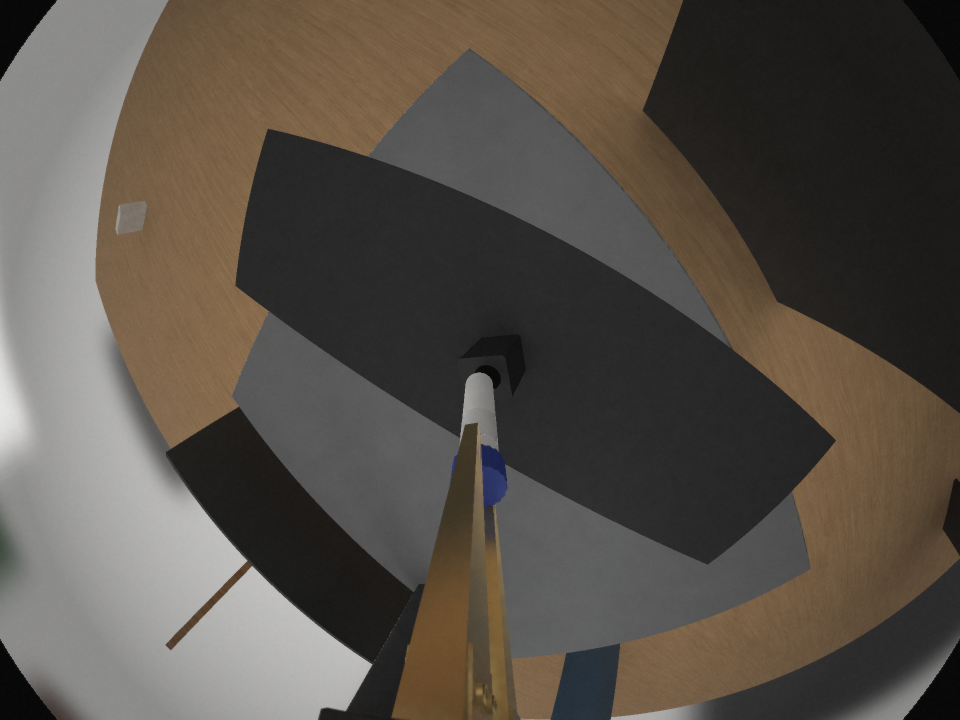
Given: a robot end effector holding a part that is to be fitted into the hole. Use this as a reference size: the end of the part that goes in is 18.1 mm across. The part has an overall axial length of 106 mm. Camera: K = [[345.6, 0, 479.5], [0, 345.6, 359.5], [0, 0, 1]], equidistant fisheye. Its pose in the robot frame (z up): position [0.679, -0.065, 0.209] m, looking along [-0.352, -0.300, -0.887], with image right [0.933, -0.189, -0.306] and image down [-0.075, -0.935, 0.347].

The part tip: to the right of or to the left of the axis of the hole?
Left
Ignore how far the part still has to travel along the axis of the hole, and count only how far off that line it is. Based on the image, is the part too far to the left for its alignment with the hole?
Yes
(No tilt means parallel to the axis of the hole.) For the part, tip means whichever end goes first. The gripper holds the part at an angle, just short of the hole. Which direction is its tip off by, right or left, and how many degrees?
Left, 18 degrees
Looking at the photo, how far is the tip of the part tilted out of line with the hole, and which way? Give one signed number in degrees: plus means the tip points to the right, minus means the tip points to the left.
-18°
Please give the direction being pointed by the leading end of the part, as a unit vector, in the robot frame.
[-0.31, 0.01, -0.95]
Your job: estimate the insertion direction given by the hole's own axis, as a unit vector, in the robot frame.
[0.00, 0.00, -1.00]
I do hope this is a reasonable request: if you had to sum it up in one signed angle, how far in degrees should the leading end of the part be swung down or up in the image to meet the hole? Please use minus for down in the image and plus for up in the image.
+3°
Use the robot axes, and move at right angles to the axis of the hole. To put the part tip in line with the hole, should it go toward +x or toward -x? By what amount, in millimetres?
1.9 mm +x
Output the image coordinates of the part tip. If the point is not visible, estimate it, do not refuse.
x=479, y=384
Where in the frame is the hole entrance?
x=487, y=378
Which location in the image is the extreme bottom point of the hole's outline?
x=486, y=390
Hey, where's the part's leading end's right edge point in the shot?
x=491, y=384
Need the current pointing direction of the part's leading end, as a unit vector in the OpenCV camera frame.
[0.00, -0.32, 0.95]
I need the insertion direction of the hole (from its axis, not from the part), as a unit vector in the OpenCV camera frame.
[0.31, -0.35, 0.89]
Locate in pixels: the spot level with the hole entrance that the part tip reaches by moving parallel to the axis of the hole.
x=484, y=378
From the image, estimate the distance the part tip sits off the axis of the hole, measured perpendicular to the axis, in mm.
2.0
